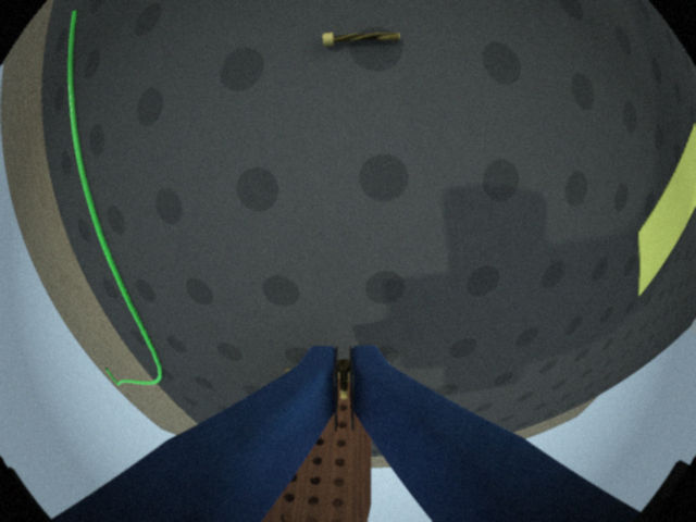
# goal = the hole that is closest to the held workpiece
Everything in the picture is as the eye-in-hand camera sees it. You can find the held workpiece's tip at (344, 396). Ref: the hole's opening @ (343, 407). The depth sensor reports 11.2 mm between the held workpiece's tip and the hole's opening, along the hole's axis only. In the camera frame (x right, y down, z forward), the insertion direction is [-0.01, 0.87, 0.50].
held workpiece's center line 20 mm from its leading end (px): (343, 369)
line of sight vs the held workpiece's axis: 29 deg
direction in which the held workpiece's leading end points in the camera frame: [-0.01, 0.87, 0.49]
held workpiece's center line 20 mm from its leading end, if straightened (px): (344, 369)
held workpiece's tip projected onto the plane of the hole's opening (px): (344, 408)
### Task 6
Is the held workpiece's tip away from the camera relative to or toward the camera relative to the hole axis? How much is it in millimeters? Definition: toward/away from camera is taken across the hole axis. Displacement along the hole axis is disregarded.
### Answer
toward, 0.5 mm
